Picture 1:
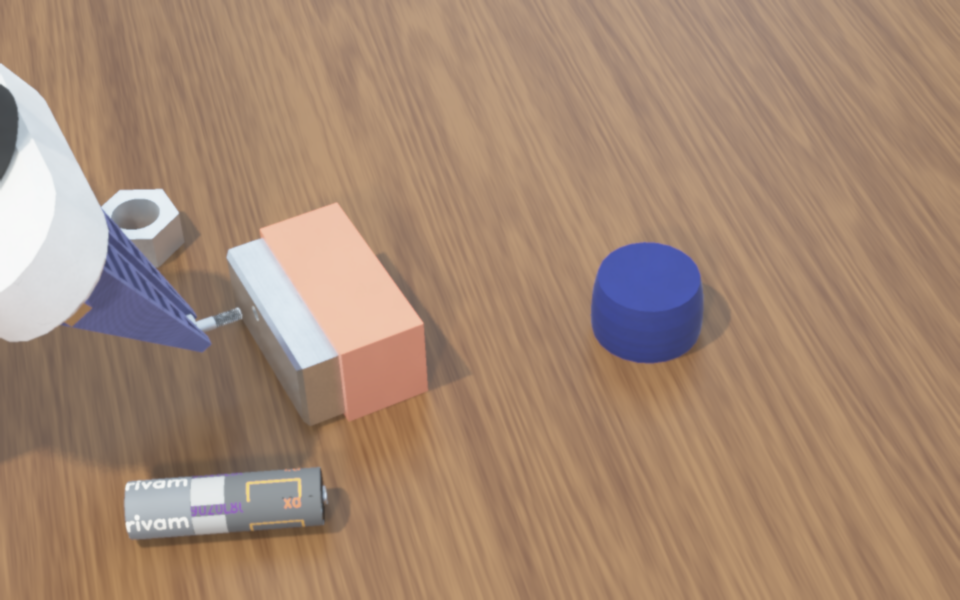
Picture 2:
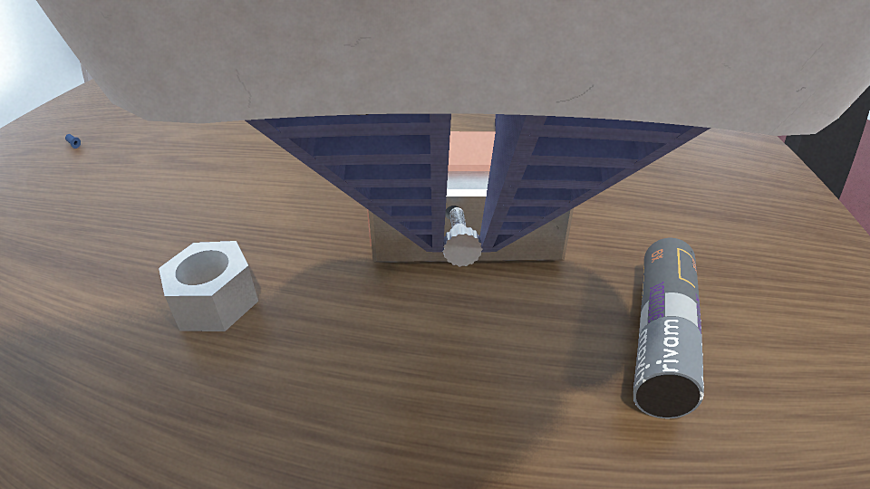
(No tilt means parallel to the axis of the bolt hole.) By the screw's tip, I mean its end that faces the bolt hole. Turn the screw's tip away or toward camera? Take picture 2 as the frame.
toward

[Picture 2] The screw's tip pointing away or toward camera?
away

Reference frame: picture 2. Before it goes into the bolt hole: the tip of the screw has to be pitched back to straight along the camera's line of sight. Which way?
Toward the lens

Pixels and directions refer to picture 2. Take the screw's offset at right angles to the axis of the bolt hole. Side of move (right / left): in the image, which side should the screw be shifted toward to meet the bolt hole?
Left

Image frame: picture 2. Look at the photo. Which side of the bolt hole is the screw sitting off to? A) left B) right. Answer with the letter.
B

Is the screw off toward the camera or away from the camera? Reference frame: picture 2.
toward the camera

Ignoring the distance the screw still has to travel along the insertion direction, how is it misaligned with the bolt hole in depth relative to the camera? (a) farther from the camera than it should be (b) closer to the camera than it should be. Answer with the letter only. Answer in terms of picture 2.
b

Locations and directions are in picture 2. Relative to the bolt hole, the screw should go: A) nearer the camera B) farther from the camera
B

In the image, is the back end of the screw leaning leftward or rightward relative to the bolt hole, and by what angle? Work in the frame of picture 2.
Rightward, 2°

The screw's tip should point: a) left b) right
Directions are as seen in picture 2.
b
